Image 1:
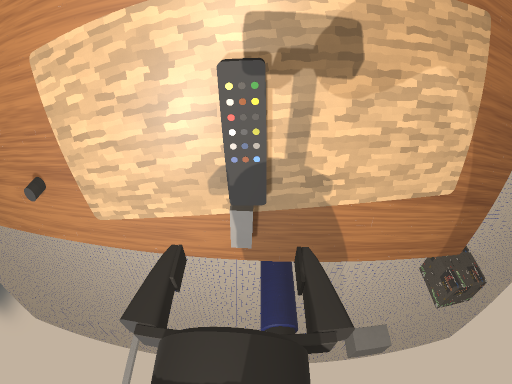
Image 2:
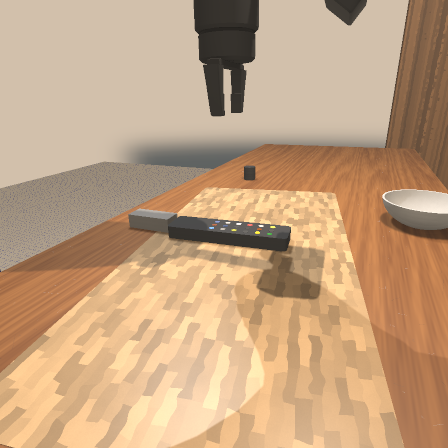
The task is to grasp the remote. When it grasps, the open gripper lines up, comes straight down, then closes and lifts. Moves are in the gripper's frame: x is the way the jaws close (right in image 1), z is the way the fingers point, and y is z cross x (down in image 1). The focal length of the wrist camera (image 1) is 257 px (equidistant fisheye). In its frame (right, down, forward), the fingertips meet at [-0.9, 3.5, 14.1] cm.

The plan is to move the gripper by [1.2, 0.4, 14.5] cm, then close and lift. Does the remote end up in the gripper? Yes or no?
No

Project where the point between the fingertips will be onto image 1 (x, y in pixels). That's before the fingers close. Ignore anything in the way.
[260, 144]
